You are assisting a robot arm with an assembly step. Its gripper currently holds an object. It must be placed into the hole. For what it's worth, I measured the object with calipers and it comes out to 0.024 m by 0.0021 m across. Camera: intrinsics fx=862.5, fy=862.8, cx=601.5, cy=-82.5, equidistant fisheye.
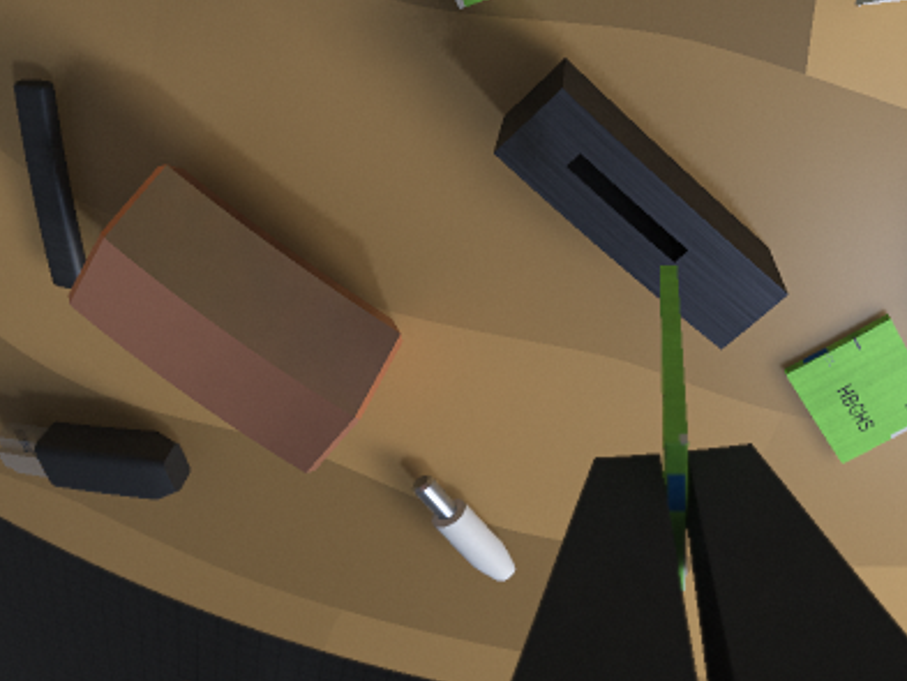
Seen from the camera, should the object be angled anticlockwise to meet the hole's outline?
Yes
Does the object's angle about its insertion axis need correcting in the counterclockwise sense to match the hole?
Yes.
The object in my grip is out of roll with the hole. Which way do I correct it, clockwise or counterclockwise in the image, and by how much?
Counterclockwise, by 42.2°.
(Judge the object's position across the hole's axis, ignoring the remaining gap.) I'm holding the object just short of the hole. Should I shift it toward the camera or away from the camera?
I should shift it toward the camera.
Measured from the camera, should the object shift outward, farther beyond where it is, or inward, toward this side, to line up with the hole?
Inward
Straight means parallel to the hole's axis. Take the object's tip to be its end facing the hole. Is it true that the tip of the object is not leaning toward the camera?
No
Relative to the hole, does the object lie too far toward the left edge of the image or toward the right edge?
It lies too far toward the right edge.
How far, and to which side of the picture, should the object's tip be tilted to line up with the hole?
3.6° to the left
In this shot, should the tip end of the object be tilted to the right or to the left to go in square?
It should be tilted to the left.
